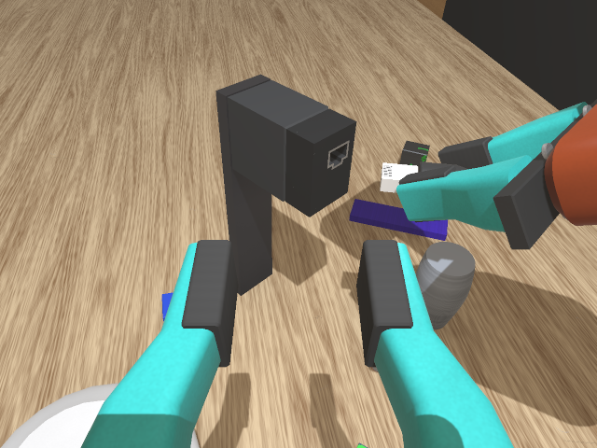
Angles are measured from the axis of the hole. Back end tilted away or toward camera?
away
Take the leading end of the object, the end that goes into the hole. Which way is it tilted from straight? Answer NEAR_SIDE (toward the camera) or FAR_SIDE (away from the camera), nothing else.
NEAR_SIDE
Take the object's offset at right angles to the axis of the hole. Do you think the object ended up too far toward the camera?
Yes
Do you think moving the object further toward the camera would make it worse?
Yes
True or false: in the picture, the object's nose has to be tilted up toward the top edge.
True
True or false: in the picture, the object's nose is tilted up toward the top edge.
False
